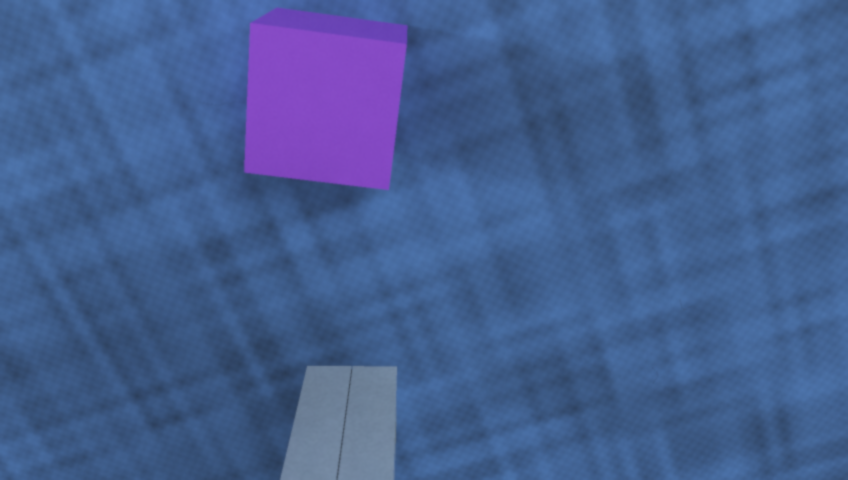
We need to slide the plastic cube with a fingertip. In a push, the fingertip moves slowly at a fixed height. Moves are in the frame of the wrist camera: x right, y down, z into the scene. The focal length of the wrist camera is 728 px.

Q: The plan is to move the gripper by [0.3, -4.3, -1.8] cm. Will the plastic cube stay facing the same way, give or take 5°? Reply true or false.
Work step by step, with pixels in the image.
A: The push goes from [353, 385] to [358, 151].
In the image, it goes mostly up.
The center of mass is at [330, 94]. Projected to the push's height, it's at [328, 98].
The push's line passes right of the center of mass.
Pushing up, right of the center of mass, turns it counterclockwise.
Answer: false
